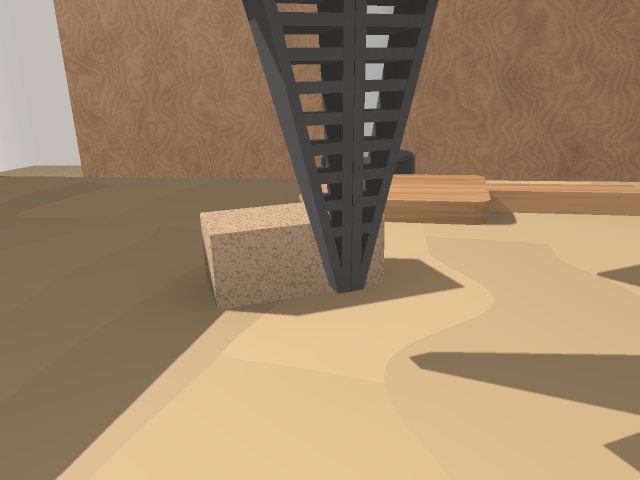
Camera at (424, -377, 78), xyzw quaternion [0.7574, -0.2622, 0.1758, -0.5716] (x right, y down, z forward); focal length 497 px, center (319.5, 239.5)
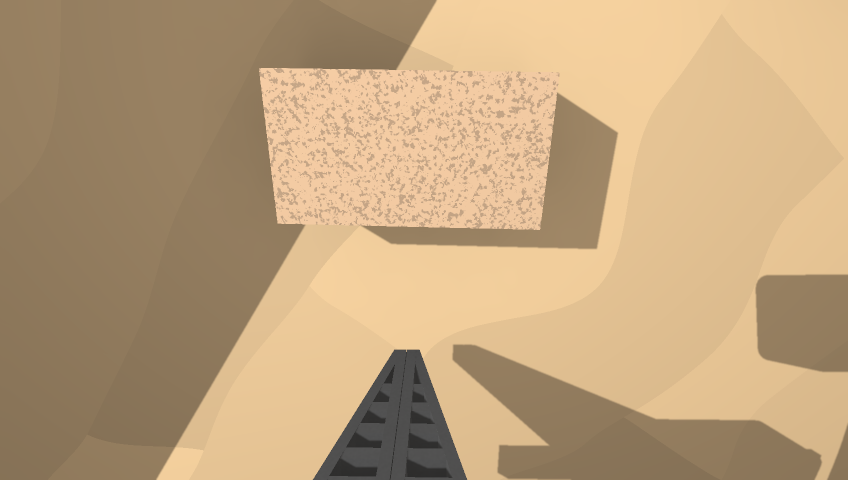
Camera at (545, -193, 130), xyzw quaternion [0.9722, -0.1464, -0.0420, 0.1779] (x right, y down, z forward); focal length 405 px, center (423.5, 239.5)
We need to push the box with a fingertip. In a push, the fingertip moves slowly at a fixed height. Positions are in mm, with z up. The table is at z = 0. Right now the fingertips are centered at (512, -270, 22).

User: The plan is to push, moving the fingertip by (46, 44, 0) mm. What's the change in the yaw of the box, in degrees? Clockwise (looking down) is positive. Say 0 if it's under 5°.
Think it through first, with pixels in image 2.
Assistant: The push goes from (407, 358) to (515, 192).
In image 2, it goes mostly up.
The center of mass is at (411, 145). Projected to the push's height, it's at (409, 149).
The push's line passes right of the center of mass.
Pushing up, right of the center of mass, turns it counterclockwise.
Answer: -17
